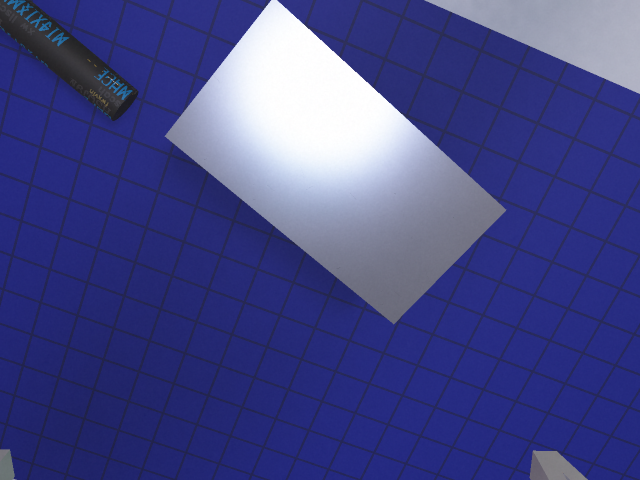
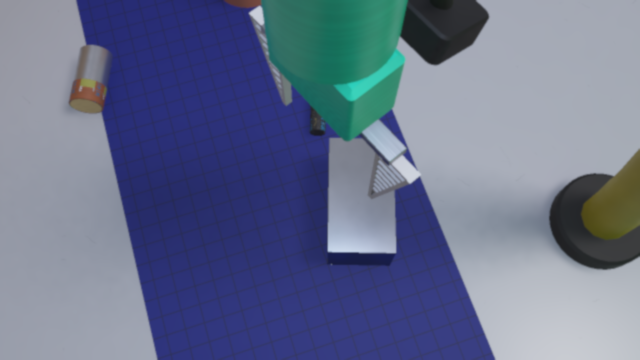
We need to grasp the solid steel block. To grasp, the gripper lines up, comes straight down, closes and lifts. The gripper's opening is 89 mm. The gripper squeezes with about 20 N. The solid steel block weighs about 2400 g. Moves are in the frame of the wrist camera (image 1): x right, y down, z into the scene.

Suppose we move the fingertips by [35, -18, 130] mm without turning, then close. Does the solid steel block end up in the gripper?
No

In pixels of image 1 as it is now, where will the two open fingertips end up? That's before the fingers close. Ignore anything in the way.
[273, 291] and [501, 292]
